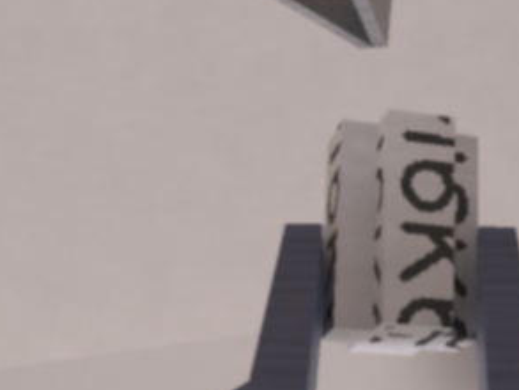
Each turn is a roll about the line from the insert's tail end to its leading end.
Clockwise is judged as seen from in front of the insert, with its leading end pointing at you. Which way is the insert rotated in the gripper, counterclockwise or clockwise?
Counterclockwise
